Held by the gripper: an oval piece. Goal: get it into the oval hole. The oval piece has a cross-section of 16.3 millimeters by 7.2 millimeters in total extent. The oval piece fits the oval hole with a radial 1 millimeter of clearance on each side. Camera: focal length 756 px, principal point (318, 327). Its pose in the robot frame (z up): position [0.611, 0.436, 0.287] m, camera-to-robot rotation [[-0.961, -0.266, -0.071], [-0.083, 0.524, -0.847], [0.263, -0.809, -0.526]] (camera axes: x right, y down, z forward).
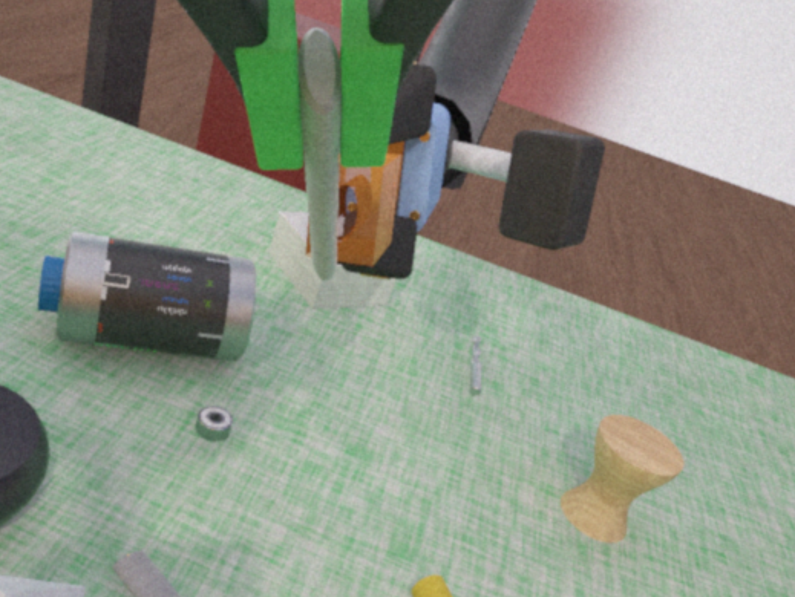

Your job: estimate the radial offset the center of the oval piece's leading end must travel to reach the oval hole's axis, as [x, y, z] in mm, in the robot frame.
[2.9, -1.7, 6.2]
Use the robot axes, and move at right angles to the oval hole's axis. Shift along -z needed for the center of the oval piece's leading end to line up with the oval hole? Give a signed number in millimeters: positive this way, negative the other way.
-6.2
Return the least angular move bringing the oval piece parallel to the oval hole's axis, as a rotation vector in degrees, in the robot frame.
[-34, 8, -1]
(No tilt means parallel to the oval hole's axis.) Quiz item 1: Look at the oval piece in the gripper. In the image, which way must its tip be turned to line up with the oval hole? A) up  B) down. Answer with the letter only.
A
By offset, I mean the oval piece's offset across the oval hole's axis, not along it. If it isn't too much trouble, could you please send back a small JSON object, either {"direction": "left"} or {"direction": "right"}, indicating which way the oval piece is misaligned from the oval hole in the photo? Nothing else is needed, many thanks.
{"direction": "right"}
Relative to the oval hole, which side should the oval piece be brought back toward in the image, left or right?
Left
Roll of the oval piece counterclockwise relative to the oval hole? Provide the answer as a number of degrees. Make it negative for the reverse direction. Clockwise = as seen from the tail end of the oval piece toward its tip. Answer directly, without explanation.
+14
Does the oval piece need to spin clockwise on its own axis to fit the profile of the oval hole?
yes
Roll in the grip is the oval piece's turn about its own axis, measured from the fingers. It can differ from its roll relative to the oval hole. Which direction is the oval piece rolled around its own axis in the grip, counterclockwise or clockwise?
counterclockwise
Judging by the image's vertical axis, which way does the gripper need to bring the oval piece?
Up
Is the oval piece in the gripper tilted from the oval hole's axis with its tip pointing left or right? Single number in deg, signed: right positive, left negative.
-11
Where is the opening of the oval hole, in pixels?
(343, 213)
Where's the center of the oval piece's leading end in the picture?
(323, 255)
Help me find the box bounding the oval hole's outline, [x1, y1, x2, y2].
[329, 185, 357, 240]
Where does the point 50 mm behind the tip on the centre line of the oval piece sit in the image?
(322, 183)
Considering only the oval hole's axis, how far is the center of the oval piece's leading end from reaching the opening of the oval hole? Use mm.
29.4 mm
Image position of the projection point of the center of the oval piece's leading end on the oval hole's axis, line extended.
(320, 231)
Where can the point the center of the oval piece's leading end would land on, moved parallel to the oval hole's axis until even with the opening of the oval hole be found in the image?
(346, 234)
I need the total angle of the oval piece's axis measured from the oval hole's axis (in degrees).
35 degrees
